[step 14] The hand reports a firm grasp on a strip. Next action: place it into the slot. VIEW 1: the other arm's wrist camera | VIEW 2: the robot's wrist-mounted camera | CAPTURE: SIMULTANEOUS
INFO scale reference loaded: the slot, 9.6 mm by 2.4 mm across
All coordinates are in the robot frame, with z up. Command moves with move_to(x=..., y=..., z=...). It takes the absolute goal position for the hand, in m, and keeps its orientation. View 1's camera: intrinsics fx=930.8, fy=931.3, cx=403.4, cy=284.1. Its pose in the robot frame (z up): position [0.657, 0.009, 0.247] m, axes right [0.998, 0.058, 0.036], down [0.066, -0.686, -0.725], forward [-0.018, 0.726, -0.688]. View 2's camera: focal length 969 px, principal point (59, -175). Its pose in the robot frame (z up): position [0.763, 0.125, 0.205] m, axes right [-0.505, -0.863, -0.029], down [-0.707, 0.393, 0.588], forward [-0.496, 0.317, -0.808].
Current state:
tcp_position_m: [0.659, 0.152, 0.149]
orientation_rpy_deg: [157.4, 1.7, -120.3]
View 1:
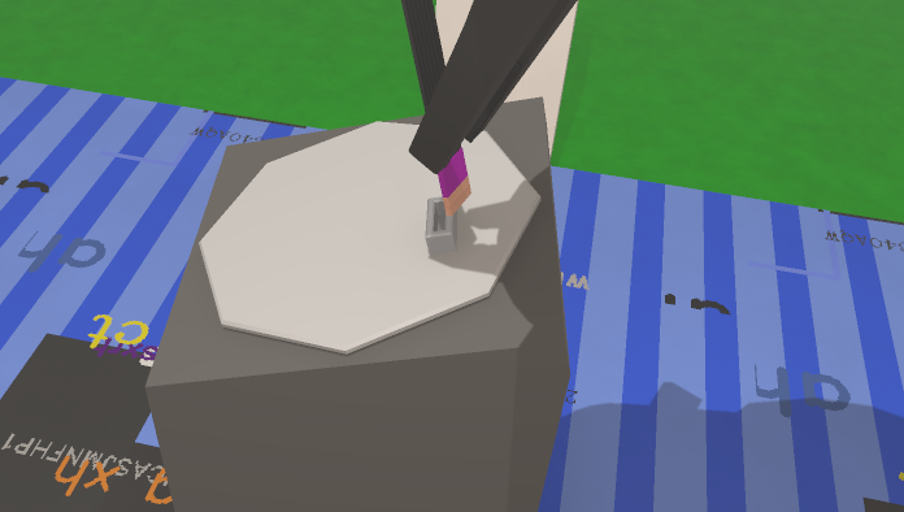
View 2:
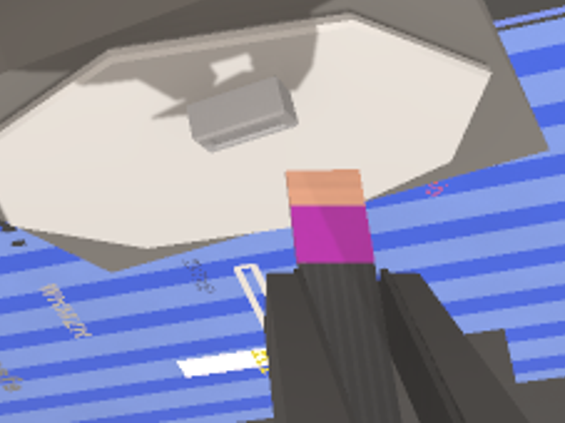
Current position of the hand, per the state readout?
[0.659, 0.152, 0.149]
